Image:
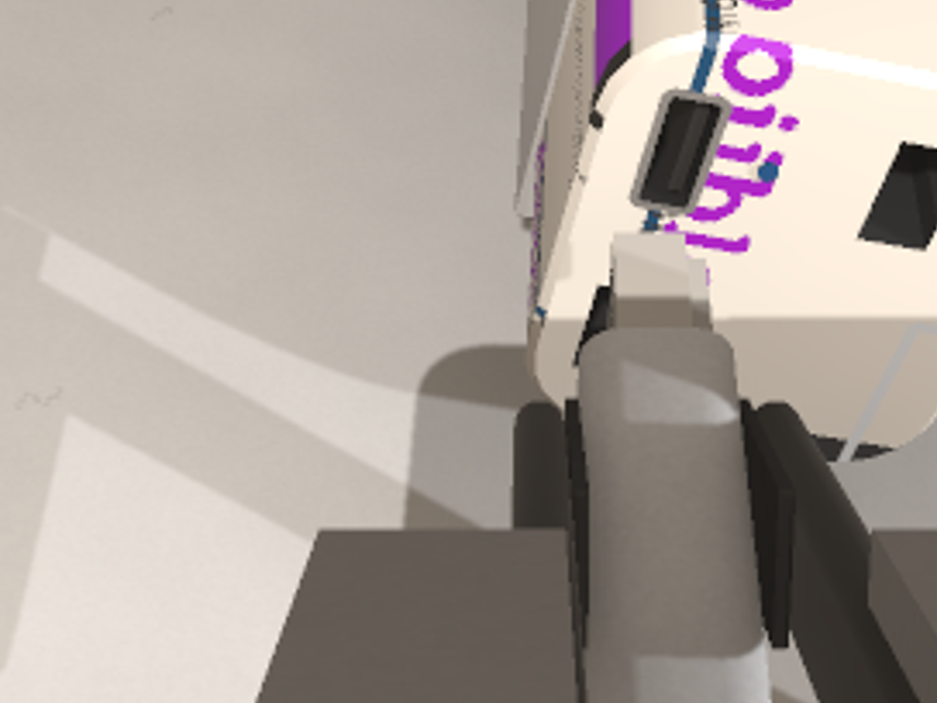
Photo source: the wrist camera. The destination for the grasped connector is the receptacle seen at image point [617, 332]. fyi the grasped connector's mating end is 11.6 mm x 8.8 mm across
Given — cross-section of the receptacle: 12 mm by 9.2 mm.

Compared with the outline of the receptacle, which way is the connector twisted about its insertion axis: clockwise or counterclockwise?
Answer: It's twisted counterclockwise.
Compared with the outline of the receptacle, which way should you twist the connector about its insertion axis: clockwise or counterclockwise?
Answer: Twist it clockwise.
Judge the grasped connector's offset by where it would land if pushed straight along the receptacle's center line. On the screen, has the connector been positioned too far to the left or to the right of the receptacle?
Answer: It has been positioned too far to the right.
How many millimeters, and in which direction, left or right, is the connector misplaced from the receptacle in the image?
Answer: 2.7 mm, right
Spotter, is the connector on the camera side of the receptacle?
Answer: Yes
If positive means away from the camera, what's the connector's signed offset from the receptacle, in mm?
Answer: -13.0 mm
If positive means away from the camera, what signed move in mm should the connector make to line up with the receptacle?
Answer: +13.0 mm
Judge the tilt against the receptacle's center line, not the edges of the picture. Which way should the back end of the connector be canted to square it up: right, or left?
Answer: It should be canted left.
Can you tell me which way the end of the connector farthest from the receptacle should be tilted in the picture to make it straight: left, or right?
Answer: Left
